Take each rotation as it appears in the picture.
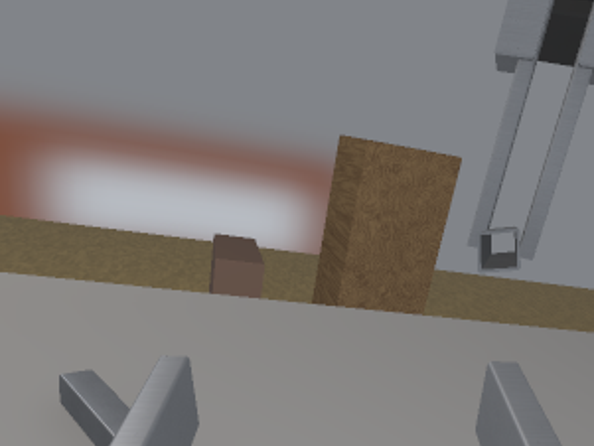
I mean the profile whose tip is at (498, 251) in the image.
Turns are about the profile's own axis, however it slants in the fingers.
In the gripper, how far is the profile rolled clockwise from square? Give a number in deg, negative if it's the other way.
-18
